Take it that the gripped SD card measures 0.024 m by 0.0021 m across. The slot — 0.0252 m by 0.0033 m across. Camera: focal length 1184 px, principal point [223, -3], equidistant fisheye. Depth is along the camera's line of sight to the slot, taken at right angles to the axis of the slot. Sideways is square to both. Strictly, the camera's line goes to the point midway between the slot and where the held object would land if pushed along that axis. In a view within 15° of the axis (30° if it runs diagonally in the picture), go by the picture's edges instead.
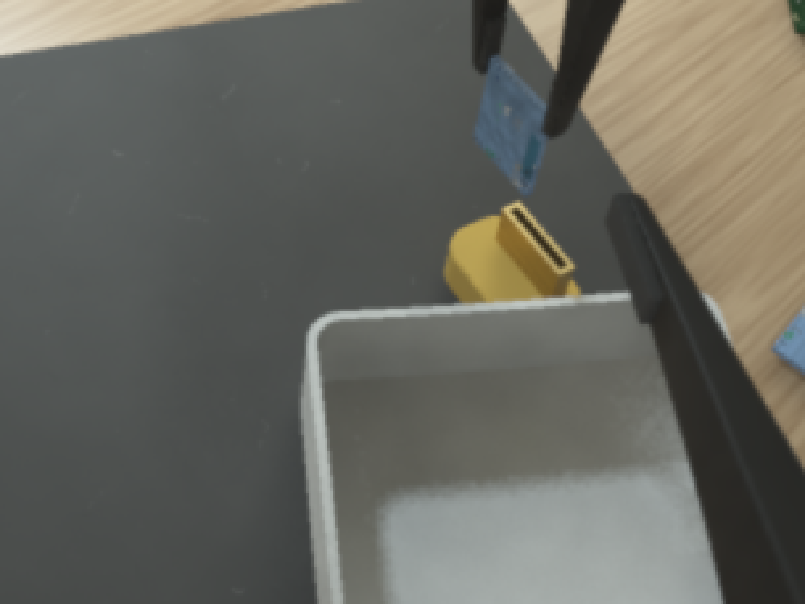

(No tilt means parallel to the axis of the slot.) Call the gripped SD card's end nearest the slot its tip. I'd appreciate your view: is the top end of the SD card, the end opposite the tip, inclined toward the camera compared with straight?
Yes
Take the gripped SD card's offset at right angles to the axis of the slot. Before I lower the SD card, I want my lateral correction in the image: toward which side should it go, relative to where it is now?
The right.
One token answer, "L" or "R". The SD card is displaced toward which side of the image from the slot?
L
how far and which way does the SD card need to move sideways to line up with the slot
15.2 mm right
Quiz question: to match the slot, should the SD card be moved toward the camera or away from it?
Toward it
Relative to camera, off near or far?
Far
